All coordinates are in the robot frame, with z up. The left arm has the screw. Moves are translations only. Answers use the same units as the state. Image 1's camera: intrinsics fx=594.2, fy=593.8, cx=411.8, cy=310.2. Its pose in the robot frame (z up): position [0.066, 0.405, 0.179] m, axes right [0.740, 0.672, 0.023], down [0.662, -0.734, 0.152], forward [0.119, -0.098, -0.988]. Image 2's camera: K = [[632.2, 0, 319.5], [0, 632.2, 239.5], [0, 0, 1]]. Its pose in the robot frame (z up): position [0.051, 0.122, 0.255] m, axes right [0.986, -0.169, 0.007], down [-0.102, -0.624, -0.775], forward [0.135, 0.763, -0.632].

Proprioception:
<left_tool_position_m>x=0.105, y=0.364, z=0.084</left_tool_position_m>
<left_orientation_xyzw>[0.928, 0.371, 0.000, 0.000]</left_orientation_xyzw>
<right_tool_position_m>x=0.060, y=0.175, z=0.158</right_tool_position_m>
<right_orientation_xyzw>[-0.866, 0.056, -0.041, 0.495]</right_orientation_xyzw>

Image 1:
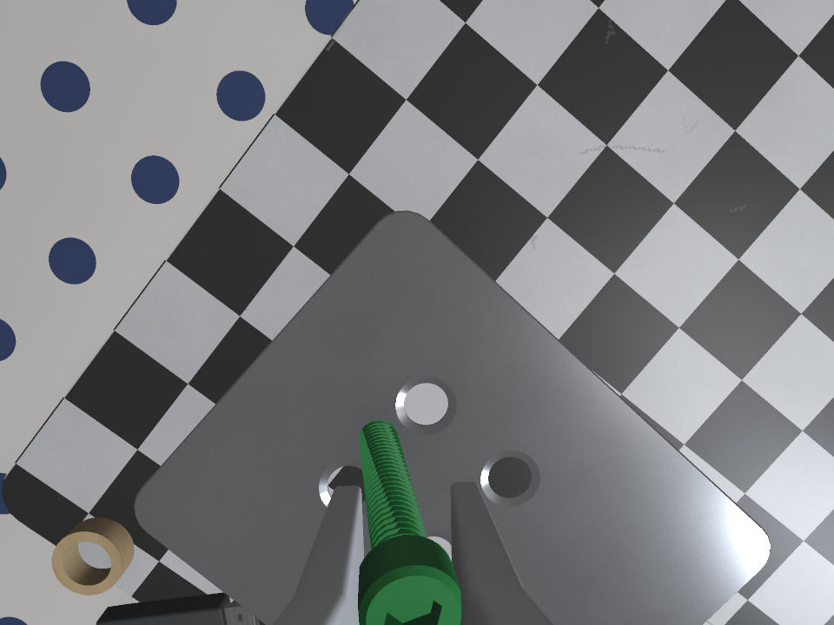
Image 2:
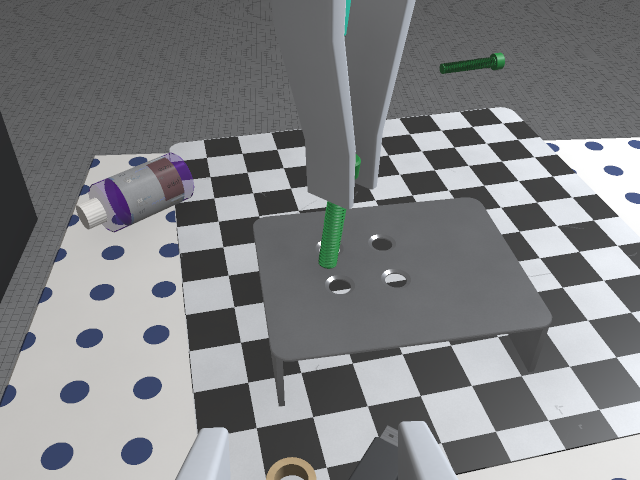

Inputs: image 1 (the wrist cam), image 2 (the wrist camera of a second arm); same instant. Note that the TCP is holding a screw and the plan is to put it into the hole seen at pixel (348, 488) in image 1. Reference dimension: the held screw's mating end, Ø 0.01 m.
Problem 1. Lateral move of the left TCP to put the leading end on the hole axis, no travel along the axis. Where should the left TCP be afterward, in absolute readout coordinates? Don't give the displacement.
x=0.109, y=0.349, z=0.084
